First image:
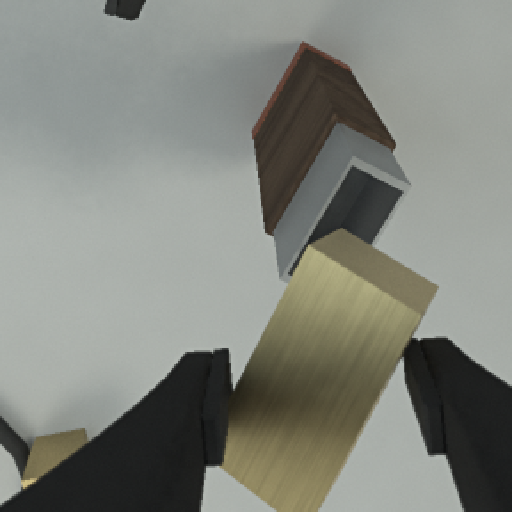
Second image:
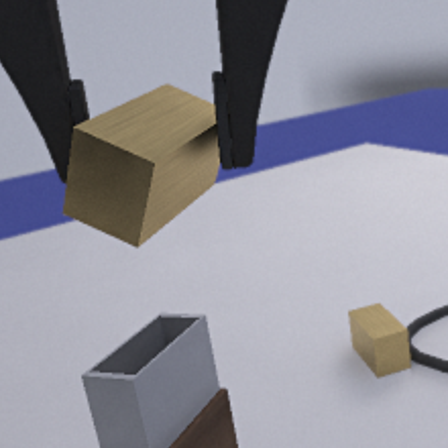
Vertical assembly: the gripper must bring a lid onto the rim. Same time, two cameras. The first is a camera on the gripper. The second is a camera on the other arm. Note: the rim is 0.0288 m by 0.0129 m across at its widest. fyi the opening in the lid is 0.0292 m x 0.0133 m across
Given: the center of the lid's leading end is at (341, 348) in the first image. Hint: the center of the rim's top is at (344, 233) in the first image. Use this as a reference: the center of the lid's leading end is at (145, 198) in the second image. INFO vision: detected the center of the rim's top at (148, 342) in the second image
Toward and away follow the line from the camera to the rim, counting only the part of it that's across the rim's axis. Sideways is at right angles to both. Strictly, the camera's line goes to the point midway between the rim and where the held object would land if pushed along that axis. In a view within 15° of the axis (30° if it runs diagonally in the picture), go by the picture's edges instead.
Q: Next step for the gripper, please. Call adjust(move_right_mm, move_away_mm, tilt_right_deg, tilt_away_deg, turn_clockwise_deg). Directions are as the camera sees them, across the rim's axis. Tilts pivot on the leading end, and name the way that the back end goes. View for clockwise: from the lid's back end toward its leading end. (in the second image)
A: adjust(-5.9, -2.5, -18, 22, 3)
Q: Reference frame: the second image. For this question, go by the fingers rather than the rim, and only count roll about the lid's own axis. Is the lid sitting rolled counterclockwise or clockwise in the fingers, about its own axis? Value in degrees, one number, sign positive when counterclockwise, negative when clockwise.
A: -33
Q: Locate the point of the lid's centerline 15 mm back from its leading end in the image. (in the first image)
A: (316, 375)
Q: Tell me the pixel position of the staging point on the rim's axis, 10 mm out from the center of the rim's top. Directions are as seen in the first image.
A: (353, 257)
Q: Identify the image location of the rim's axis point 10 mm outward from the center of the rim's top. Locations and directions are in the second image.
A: (139, 303)
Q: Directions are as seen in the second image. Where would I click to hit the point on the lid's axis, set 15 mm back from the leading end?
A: (157, 140)
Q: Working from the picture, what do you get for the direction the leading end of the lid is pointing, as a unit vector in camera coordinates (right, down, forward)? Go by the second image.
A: [-0.34, 0.82, 0.47]
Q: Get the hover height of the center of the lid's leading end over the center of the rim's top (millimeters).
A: 32.7
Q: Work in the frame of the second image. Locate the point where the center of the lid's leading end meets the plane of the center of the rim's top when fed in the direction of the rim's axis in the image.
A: (173, 331)
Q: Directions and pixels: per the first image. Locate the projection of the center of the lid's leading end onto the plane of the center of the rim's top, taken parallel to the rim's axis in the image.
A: (317, 250)
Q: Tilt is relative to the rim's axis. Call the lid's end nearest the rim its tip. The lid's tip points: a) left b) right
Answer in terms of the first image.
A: b
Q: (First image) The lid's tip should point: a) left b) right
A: a
